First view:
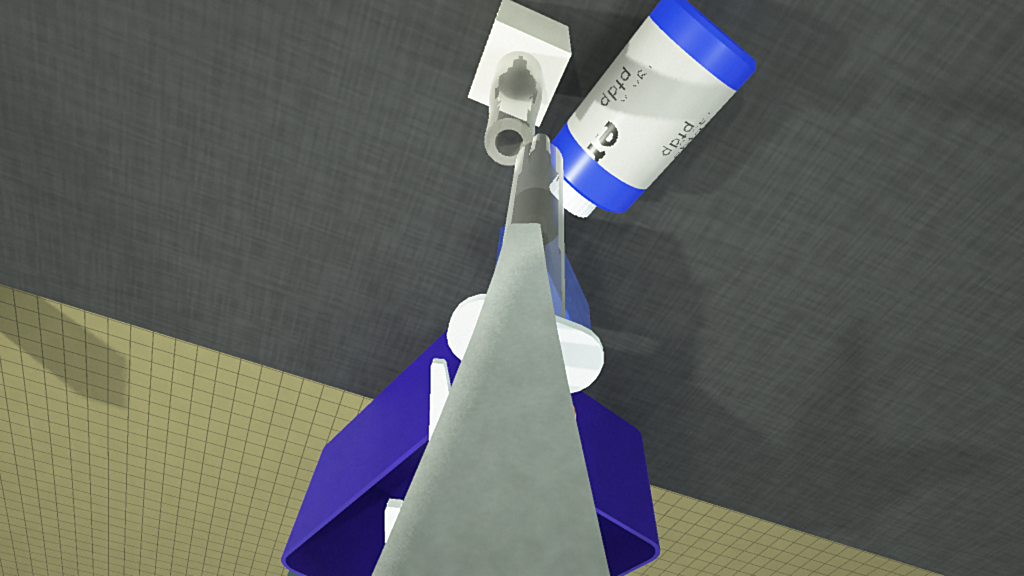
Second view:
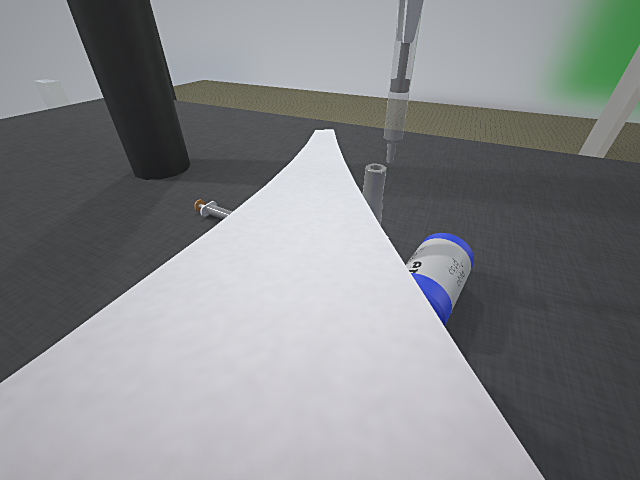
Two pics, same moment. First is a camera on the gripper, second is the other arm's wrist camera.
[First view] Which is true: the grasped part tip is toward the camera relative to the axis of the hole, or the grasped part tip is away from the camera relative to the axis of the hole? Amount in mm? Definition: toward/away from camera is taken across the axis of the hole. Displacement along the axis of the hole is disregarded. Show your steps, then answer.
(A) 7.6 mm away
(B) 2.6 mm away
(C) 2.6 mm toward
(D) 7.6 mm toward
The first view: tip at (541, 141), hole at (509, 143)
The second view: tip at (389, 161), hole at (376, 167)
Let g be the gap along the axis, d the offset away from the first view's camera, and s the offset to the right in the first view
s ≈ 8.6 mm
In the first view it looks -1.6 mm out along the axis: 0.38 g + 0.92 d - 0.06 s = -1.6
In the second view it looks 4.5 mm out along the axis: 0.92 g - 0.39 d + 0.04 s = 4.5
Solving: g = 3.4 mm, d = -2.6 mm
So: C

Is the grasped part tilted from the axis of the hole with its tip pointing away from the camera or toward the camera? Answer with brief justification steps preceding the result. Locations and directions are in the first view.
Tip at (541, 141)
30 mm back along its center line: (537, 187)
If it were straight, that would be at (539, 192)
The difference has a component of 4.3 px toward the camera
At about 4.03 px/mm, that's 4.3 / 4.03 = 1.1 mm
Its tail end leans asin(1.1 / 30) = 2° that way, so its tip points away from the camera
So: Away
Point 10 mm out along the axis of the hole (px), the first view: (507, 157)
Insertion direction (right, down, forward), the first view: [0.05, -0.58, 0.81]
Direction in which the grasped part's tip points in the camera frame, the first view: [0.07, -0.55, 0.83]
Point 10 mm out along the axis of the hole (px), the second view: (378, 152)
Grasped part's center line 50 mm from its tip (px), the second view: (401, 74)
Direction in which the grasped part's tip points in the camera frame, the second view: [0.01, 0.82, 0.57]
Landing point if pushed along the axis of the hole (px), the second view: (389, 166)
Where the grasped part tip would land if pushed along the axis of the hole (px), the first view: (541, 136)

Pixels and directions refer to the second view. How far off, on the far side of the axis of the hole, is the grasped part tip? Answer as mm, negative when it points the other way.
3.6

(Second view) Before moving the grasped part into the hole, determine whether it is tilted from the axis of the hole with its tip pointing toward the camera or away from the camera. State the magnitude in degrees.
Toward, 2 deg

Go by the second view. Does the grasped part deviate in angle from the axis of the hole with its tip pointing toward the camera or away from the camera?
Toward
